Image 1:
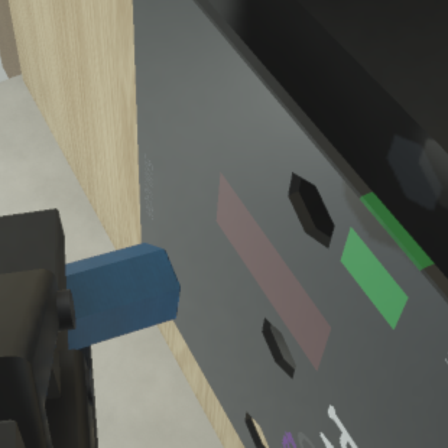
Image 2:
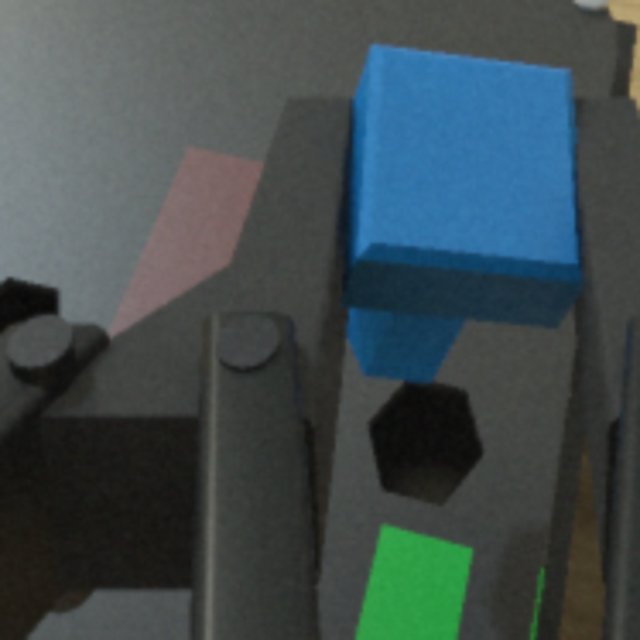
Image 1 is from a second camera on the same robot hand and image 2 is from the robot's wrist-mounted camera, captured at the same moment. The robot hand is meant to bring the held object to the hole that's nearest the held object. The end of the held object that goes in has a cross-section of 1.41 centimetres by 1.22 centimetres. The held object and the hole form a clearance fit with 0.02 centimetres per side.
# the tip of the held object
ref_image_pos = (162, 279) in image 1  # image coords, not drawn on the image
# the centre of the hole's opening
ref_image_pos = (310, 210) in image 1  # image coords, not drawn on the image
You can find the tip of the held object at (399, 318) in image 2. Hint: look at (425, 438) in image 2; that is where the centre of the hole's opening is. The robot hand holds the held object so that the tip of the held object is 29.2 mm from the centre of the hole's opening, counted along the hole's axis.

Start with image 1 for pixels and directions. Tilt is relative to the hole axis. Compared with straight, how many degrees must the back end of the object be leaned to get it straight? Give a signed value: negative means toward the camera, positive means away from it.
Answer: +11.5°

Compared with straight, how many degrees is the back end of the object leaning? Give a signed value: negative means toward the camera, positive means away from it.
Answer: -11.5°

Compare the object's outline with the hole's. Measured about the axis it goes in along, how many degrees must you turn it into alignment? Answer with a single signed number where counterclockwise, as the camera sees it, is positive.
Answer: -12.7 degrees

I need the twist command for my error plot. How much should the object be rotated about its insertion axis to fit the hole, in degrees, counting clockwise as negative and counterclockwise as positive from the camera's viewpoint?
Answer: -12.7°

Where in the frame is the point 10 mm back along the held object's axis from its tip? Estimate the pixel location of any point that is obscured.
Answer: (110, 294)

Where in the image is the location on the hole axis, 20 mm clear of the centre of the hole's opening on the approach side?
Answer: (210, 252)

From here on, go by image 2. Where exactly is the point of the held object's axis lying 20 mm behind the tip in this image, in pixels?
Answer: (438, 232)

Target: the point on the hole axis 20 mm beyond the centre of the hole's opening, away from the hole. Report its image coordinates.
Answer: (422, 362)

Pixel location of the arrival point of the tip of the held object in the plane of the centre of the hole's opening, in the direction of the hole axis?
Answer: (406, 433)

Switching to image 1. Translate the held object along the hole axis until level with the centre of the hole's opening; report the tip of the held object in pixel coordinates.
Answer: (308, 217)

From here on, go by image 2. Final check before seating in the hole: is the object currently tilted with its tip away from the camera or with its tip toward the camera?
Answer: It is tilted with its tip 3.9° away from the camera.

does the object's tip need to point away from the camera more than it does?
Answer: no
